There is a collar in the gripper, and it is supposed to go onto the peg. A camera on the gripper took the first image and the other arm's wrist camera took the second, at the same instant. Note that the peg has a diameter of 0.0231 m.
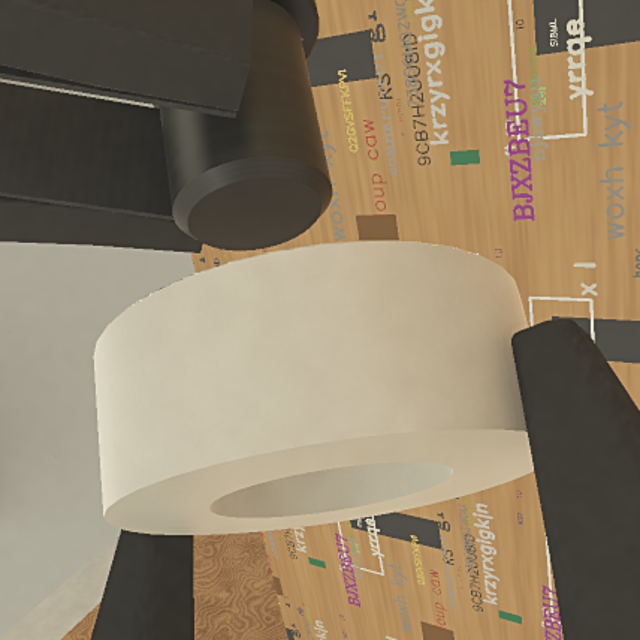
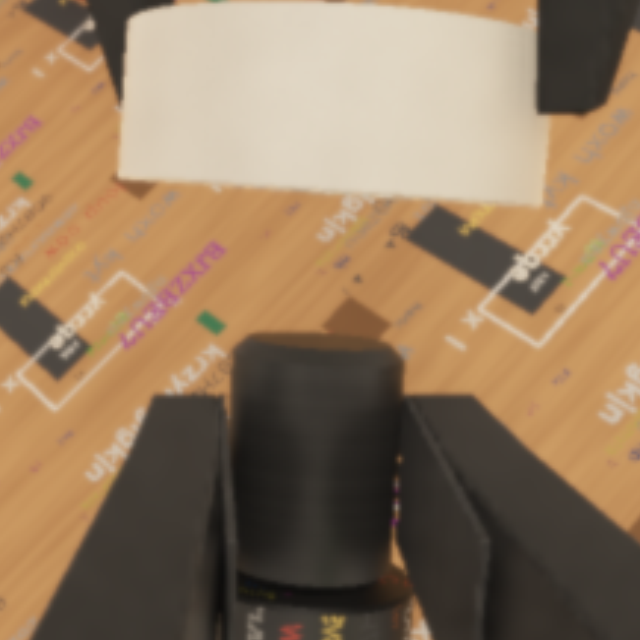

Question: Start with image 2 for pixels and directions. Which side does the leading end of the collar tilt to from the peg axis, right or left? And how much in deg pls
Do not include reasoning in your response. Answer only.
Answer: 0.9° left

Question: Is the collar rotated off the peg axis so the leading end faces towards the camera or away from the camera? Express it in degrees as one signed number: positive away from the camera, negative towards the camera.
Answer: 0.7

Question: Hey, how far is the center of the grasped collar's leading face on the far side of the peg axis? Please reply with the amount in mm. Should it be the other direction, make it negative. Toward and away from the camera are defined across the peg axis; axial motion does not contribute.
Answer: 4.3

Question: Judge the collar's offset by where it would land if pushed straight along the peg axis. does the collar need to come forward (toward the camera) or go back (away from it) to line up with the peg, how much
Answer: forward, 4.3 mm
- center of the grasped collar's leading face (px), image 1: [306, 342]
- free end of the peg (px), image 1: [255, 217]
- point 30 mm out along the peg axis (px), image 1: [288, 418]
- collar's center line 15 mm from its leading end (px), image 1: [324, 450]
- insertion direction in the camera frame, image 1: [-0.15, -0.93, 0.35]
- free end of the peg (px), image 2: [318, 340]
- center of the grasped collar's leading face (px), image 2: [325, 192]
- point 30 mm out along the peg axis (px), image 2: [333, 113]
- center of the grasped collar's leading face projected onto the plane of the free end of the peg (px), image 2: [316, 336]
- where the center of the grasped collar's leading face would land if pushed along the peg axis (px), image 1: [284, 217]
